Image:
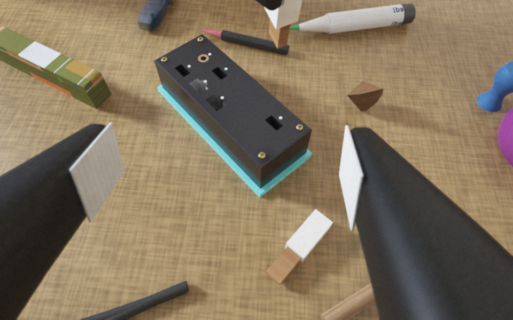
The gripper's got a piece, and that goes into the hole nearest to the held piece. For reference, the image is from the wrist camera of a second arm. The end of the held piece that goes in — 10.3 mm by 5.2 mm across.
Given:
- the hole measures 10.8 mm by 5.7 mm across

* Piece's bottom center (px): (277, 38)
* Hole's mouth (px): (274, 122)
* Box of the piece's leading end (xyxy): [269, 29, 286, 48]
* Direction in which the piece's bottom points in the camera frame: [-0.02, 0.26, 0.97]
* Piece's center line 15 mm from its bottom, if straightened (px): (279, 13)
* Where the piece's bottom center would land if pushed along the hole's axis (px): (272, 110)
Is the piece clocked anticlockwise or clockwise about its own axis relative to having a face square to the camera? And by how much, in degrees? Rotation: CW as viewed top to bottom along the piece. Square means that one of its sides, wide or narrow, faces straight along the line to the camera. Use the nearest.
31° anticlockwise
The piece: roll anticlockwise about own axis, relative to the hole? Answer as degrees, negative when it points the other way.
-17
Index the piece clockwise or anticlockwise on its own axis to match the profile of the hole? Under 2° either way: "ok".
Anticlockwise
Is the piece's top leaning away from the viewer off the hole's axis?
No
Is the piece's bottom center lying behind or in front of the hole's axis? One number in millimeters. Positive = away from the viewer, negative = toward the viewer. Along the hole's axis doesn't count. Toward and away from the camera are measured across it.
9.5
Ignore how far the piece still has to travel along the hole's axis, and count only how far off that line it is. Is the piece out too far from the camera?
Yes
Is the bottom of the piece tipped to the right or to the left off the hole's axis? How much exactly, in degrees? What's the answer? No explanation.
2° left
